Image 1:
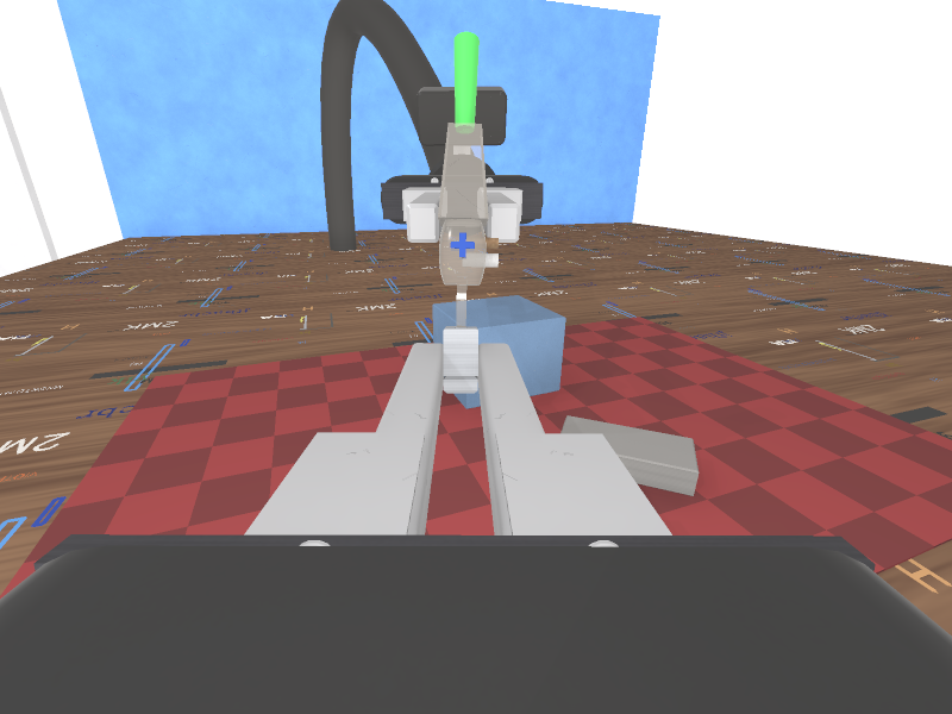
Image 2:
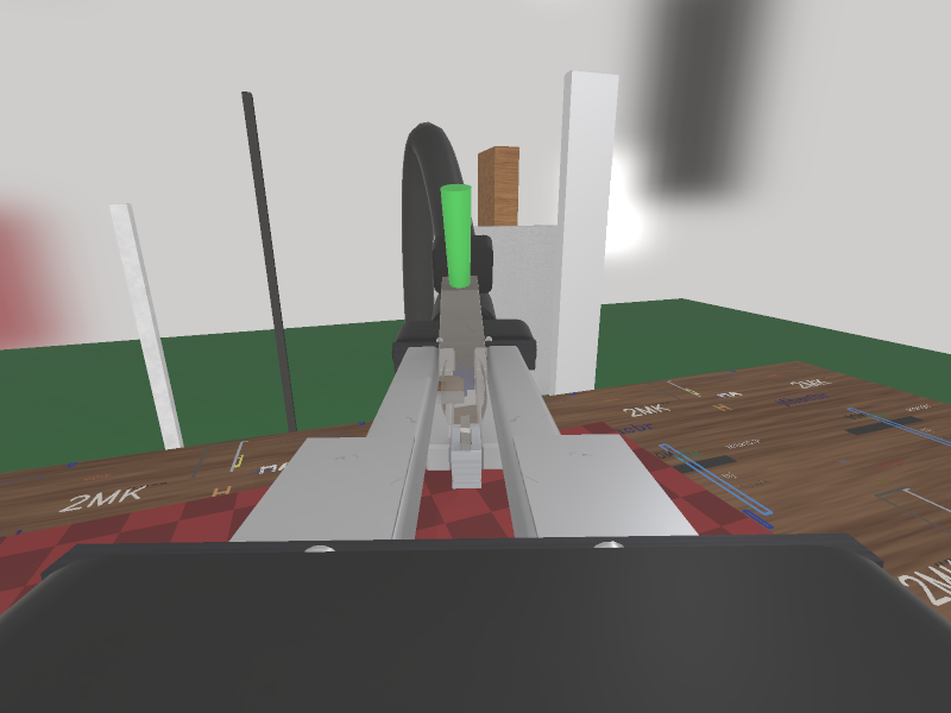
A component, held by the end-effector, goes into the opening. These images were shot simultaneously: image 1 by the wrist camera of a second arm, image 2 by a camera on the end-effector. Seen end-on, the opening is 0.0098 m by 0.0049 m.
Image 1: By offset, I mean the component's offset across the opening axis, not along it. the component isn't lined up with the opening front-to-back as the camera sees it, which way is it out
back, away from the camera
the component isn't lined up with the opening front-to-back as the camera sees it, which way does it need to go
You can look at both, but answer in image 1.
forward, toward the camera
